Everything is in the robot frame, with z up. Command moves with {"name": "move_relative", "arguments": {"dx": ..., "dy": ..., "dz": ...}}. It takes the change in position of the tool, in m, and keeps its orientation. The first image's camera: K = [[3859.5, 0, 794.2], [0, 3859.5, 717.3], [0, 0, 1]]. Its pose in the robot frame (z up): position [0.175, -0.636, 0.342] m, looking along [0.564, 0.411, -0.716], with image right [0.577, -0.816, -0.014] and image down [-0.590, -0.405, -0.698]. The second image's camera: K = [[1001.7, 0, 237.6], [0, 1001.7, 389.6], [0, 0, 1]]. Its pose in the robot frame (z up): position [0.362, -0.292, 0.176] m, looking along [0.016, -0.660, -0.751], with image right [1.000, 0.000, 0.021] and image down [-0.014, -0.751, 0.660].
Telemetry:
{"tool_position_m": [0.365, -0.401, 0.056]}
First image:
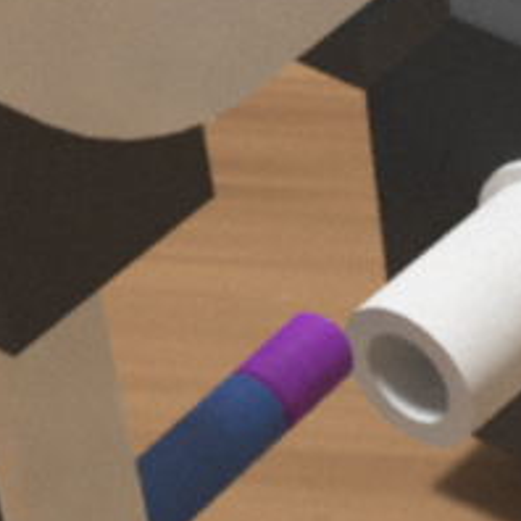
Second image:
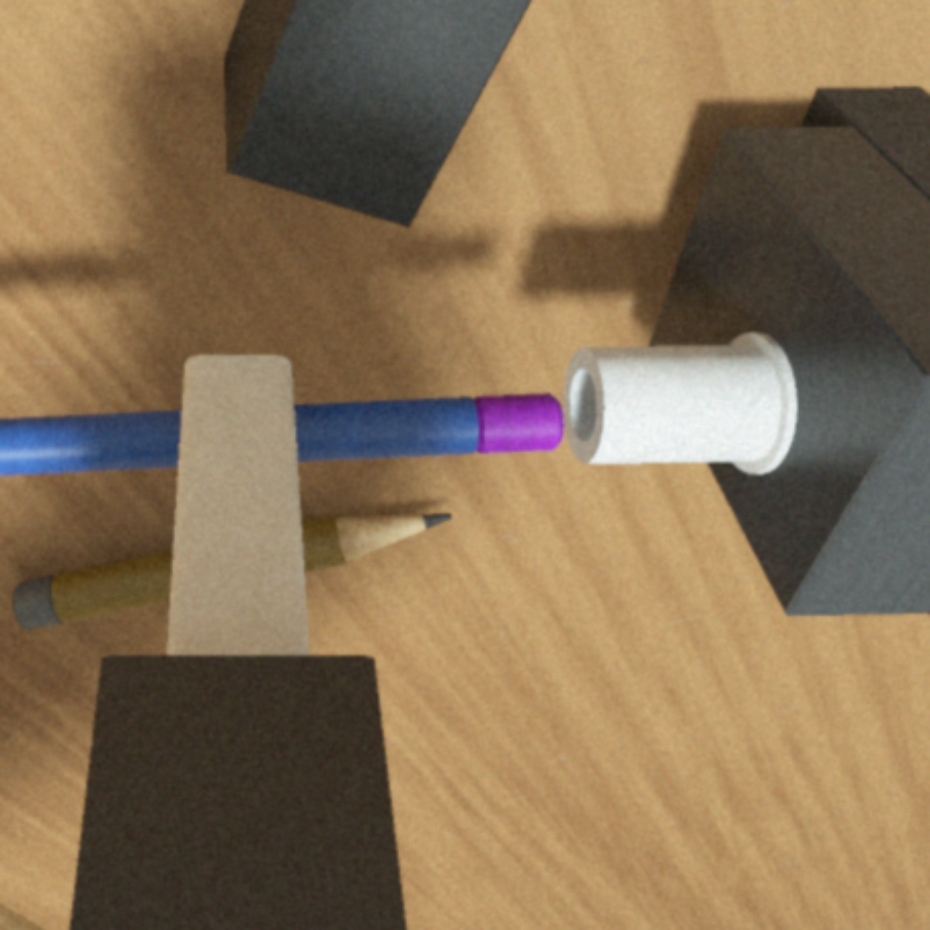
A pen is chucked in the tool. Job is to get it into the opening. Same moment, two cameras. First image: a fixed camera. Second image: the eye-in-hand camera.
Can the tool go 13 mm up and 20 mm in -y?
{"name": "move_relative", "arguments": {"dx": 0.000, "dy": -0.020, "dz": 0.013}}
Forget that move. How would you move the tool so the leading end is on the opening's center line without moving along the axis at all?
{"name": "move_relative", "arguments": {"dx": 0.000, "dy": -0.005, "dz": -0.009}}
